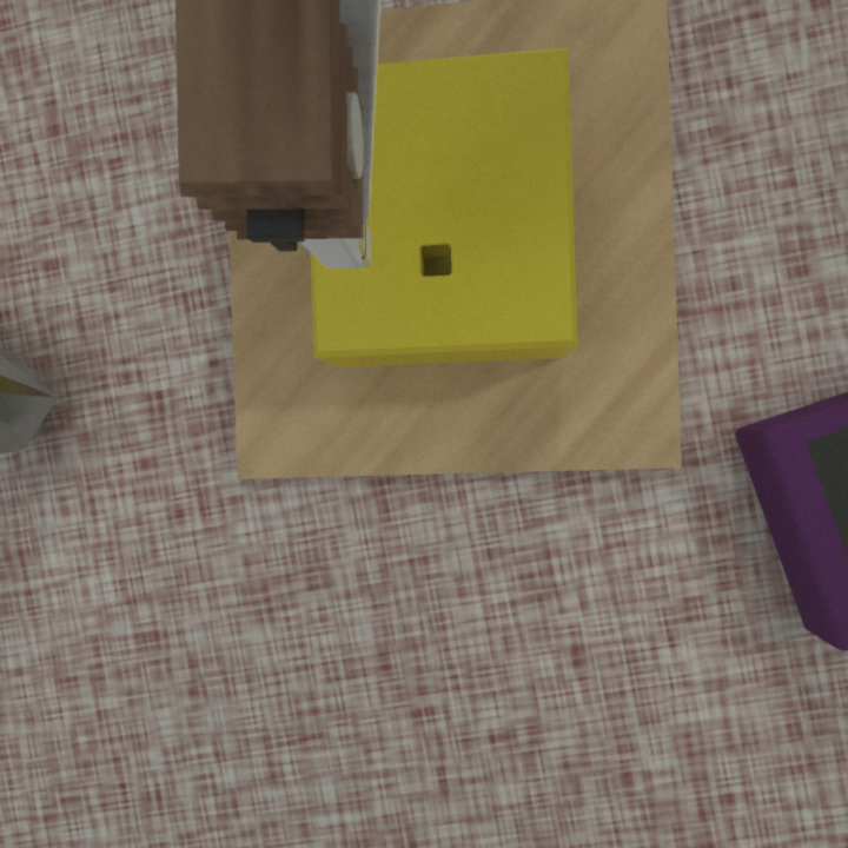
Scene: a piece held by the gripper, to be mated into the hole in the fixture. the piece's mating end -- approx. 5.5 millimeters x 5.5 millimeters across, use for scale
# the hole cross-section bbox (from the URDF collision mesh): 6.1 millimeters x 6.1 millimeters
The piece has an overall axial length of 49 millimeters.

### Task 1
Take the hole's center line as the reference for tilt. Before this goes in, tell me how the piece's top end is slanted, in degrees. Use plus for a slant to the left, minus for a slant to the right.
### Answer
-3°
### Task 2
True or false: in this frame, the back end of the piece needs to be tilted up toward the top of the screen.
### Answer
True
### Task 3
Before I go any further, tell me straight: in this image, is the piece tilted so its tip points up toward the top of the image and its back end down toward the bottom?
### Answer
Yes
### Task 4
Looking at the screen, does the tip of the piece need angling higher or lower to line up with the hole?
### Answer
Lower
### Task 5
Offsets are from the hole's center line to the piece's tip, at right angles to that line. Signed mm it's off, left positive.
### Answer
10.6 mm
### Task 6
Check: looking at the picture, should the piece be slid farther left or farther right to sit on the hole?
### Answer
Farther right
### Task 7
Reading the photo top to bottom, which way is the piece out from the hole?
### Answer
Toward the bottom
